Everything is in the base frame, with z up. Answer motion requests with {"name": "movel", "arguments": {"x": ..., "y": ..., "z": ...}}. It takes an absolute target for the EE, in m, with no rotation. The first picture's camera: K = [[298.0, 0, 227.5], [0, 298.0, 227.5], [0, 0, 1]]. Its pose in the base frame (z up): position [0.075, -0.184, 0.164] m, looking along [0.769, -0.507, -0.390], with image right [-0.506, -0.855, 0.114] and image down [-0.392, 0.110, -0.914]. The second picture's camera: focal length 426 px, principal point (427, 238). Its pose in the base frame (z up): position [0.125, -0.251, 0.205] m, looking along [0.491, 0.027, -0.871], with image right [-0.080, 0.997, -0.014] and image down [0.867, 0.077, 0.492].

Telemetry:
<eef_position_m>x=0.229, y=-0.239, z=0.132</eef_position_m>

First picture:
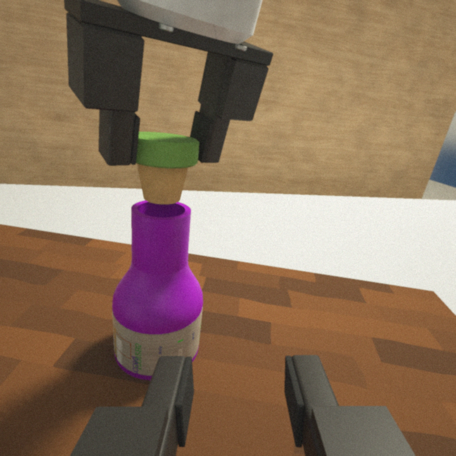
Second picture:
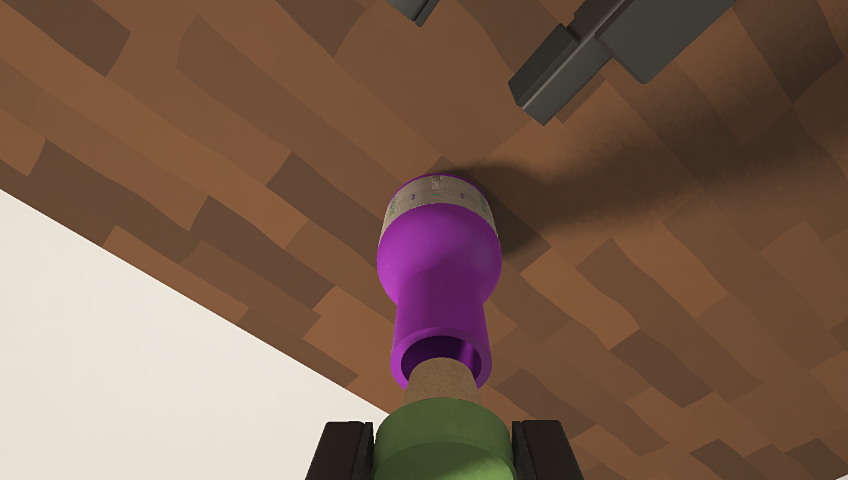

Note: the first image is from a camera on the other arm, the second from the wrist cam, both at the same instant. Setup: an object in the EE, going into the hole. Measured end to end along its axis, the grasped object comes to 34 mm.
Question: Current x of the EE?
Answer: 0.229 m
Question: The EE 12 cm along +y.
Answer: {"name": "movel", "arguments": {"x": 0.229, "y": -0.119, "z": 0.132}}
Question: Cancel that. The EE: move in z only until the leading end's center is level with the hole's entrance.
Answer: {"name": "movel", "arguments": {"x": 0.229, "y": -0.239, "z": 0.126}}
